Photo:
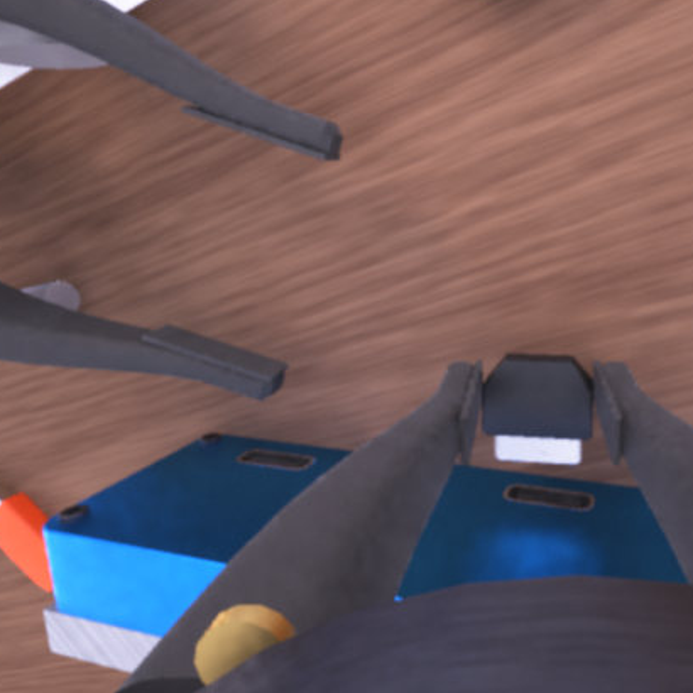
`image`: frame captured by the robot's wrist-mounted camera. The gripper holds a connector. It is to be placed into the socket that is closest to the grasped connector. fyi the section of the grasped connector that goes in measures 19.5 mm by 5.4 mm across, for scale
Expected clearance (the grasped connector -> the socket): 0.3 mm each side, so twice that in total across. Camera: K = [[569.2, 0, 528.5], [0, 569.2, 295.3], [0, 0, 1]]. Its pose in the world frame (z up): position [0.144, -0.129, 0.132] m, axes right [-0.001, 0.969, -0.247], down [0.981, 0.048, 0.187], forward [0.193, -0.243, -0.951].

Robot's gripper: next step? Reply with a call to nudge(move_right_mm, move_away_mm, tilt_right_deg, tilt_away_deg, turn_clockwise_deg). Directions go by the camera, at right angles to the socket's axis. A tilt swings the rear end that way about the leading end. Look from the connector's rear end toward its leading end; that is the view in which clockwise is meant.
nudge(2.5, 1.8, 0, 0, 7)
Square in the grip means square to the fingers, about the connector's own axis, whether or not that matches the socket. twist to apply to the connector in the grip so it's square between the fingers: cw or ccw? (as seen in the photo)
ccw
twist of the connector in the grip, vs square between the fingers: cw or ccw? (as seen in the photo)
cw
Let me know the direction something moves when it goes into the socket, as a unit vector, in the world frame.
[1.00, 0.00, 0.00]
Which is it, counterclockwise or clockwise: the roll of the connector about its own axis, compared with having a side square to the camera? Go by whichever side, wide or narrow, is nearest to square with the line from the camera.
Clockwise
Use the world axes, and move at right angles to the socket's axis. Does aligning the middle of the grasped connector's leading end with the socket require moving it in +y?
Yes
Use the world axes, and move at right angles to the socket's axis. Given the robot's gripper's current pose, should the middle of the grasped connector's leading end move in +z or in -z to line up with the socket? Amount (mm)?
-z, 2.3 mm
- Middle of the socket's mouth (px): [548, 497]
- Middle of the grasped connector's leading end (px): [538, 456]
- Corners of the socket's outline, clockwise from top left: [511, 485], [592, 496], [588, 509], [504, 497]
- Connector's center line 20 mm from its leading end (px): [538, 374]
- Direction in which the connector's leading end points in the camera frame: [0.00, 0.98, 0.19]
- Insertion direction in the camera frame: [0.00, 0.98, 0.19]
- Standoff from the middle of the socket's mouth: 11.3 mm
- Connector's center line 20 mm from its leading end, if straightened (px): [538, 374]
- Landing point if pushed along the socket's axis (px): [537, 501]
